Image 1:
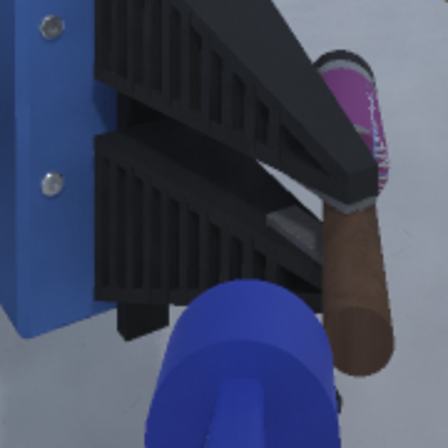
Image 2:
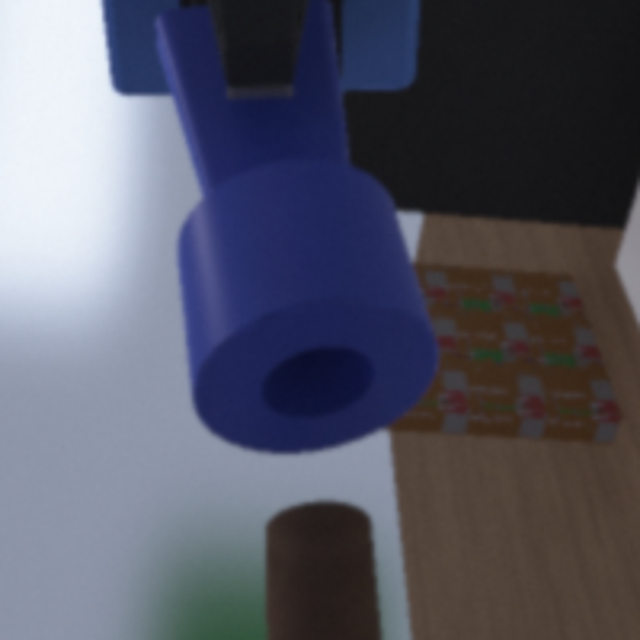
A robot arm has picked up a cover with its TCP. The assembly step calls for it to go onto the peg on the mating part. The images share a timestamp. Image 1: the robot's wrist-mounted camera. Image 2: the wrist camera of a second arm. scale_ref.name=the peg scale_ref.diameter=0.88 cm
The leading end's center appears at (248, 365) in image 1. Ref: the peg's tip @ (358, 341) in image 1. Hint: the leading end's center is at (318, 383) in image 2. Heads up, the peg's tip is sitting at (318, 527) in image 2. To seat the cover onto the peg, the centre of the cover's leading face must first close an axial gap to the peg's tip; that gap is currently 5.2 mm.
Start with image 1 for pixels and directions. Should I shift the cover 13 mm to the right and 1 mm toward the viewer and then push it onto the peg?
Not yet. Tilt the cover's back end 7 deg away from the viewer, pivoting on its leading end. Then make that move, and slide it straight on.
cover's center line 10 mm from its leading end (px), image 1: (244, 413)
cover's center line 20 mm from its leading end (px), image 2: (280, 199)
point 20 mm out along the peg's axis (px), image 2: (307, 322)
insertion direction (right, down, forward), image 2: [0.07, 0.64, -0.76]
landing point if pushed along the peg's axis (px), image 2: (322, 444)
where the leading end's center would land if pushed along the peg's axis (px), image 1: (252, 338)

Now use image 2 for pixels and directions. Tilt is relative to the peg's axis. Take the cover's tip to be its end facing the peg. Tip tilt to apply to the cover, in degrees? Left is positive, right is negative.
+7°

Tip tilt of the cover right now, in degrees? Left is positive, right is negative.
-7°

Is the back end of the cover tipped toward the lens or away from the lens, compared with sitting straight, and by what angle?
Away from the lens, 2°

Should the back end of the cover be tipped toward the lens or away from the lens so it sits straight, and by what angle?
Toward the lens, 2°
